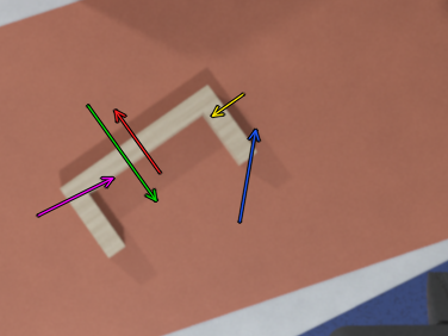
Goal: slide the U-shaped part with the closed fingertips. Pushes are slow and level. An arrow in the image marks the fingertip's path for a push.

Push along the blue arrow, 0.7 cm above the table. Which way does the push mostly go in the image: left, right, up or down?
up

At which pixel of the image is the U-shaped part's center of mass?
(150, 159)

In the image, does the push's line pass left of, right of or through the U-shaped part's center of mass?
Right of it

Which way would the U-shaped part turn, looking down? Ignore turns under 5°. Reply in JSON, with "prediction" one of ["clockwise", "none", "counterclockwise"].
{"prediction": "counterclockwise"}
